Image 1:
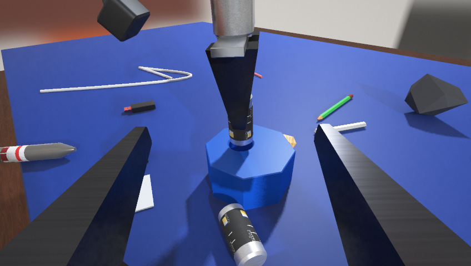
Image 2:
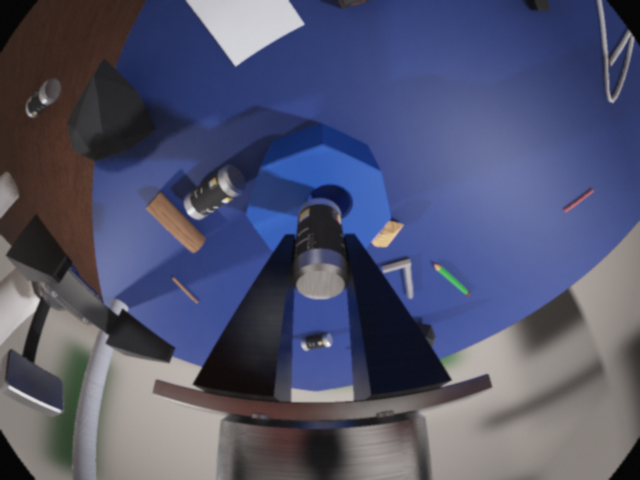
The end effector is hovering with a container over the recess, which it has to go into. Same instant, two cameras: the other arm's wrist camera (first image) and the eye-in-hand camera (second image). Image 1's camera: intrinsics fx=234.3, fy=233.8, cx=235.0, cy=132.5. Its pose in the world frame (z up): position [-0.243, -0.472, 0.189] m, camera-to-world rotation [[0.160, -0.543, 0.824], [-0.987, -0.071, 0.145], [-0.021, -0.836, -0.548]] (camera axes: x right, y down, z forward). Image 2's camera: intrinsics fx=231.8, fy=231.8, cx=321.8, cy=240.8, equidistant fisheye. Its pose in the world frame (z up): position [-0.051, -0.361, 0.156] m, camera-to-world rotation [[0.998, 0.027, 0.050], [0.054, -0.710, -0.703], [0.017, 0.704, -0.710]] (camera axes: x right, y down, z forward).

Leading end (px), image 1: (241, 140)
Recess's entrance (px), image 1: (240, 143)
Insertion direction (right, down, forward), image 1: [0.02, 0.84, 0.55]
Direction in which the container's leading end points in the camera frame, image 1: [0.06, 0.84, 0.54]
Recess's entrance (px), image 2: (329, 204)
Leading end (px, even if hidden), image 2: (319, 214)
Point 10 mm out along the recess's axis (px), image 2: (329, 214)
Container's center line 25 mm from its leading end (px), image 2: (319, 243)
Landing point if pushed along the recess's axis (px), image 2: (319, 205)
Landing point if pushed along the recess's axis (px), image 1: (241, 146)
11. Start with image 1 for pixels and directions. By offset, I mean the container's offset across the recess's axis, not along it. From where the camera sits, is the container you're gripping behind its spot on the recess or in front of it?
In front
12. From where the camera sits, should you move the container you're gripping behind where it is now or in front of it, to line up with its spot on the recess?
Behind
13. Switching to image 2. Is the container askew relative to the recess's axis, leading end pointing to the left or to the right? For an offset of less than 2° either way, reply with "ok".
ok
